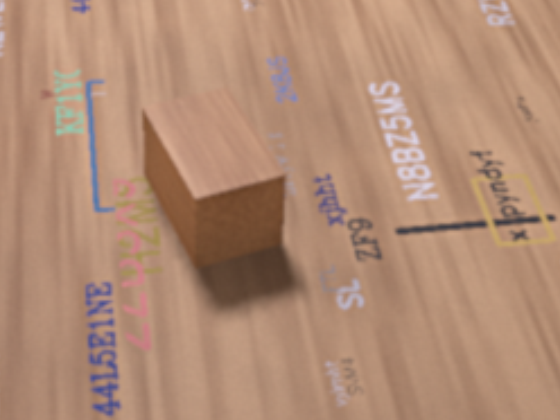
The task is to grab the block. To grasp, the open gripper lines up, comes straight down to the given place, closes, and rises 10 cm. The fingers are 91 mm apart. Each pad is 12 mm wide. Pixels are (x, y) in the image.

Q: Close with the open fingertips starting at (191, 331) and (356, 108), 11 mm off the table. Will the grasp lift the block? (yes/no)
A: no
